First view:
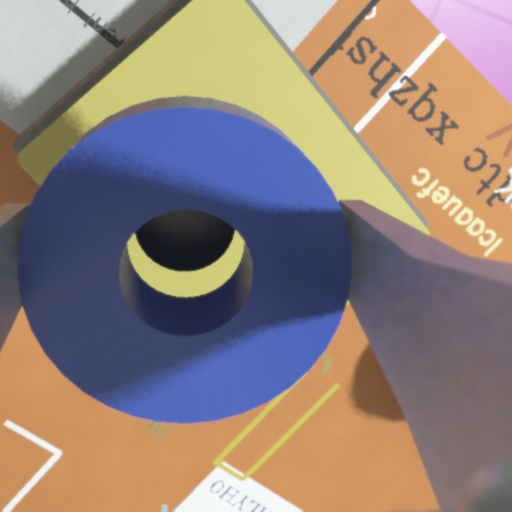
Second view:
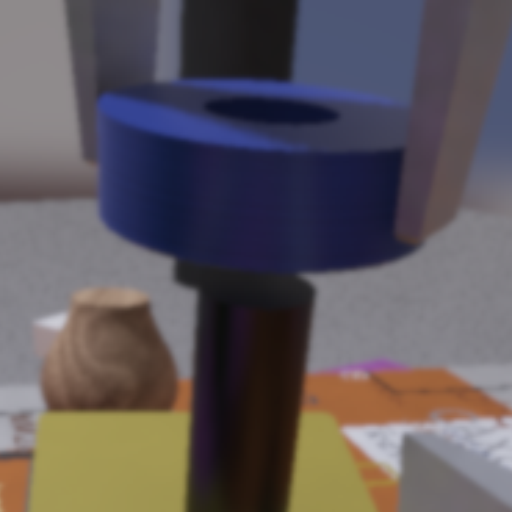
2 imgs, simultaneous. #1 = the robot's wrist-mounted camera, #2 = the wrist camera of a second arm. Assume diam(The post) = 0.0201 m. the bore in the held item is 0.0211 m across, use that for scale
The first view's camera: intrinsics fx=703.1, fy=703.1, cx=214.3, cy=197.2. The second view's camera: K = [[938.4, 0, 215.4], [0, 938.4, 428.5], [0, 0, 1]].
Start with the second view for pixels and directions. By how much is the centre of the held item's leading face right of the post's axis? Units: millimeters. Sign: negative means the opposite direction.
-0.1
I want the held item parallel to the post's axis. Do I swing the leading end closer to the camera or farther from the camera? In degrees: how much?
farther, 0.1°
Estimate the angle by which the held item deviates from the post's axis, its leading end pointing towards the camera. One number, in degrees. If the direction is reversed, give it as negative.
0.1
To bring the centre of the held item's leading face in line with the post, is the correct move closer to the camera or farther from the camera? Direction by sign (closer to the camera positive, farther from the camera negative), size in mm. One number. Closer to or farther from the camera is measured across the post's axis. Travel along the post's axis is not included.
0.2
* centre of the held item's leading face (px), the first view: (185, 242)
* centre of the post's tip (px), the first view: (184, 223)
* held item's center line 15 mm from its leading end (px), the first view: (186, 270)
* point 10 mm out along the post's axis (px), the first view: (184, 238)
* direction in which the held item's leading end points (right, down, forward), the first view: [-0.04, -0.24, 0.97]
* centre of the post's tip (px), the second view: (256, 286)
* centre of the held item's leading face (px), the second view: (262, 217)
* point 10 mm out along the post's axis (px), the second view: (262, 228)
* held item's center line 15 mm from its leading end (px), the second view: (270, 121)
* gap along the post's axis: 11.7 mm
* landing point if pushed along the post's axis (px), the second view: (256, 285)
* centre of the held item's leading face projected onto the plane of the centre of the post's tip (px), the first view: (186, 224)
